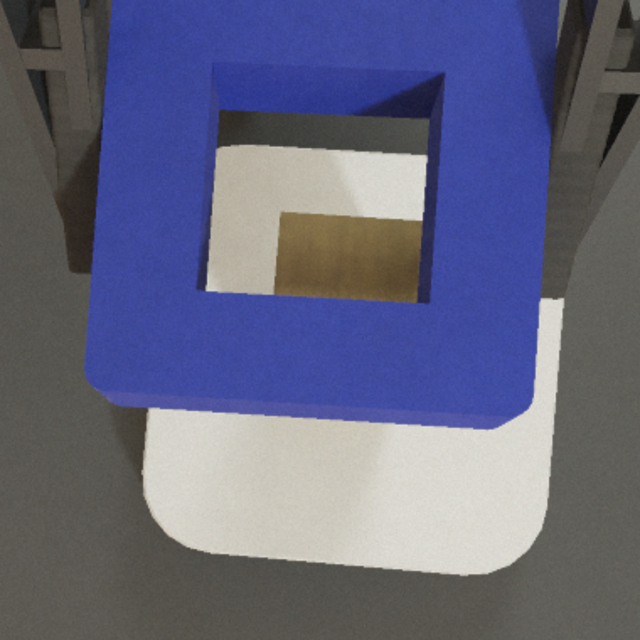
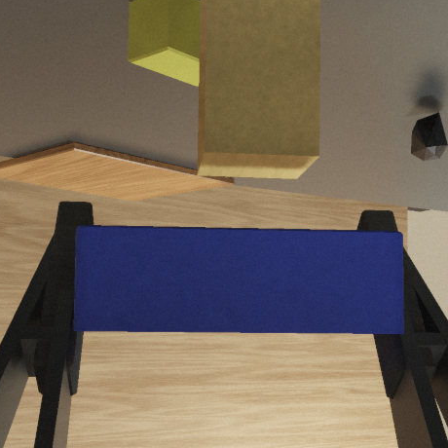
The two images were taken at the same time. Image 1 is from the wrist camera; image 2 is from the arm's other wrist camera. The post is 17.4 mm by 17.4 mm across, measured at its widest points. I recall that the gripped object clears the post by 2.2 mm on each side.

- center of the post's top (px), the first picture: (350, 291)
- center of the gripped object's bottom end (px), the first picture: (316, 218)
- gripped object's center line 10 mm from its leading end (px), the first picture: (319, 190)
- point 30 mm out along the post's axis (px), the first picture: (364, 226)
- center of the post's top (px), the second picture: (254, 166)
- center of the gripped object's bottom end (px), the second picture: (228, 245)
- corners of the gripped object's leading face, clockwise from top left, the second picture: (73, 224), (407, 230), (331, 260), (101, 256)
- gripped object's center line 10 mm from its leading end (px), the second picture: (227, 311)
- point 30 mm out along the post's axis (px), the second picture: (251, 353)
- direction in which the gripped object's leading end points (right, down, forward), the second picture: [0.01, -1.00, 0.07]
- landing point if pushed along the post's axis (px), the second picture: (229, 159)
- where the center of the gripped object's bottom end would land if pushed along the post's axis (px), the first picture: (314, 248)
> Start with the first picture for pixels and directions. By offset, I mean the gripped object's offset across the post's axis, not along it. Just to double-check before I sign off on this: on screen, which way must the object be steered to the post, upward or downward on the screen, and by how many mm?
Downward, 5.1 mm
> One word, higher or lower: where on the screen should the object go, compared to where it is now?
lower
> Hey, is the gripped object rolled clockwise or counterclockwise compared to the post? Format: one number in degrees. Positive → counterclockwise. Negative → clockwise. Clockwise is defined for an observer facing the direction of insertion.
+1
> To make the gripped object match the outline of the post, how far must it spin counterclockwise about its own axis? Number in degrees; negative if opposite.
-1
